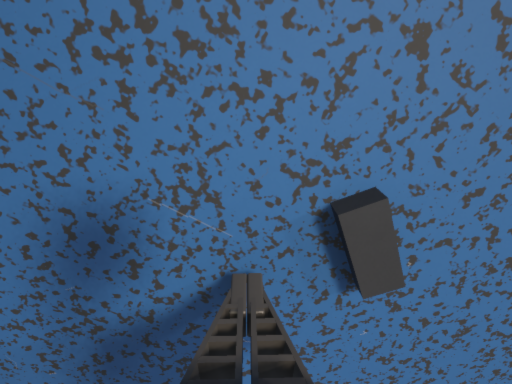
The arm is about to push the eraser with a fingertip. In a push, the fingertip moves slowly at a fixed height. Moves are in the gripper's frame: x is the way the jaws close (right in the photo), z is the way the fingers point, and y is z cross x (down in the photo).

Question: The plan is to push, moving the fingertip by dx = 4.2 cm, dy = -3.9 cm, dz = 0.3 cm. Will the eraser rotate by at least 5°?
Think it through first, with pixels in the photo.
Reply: The push goes from [246, 285] to [349, 212].
In the photo, it goes mostly right.
The center of mass is at [368, 246].
The push's line passes above the center of mass.
Pushing right, above the center of mass, turns it clockwise.
Answer: Yes
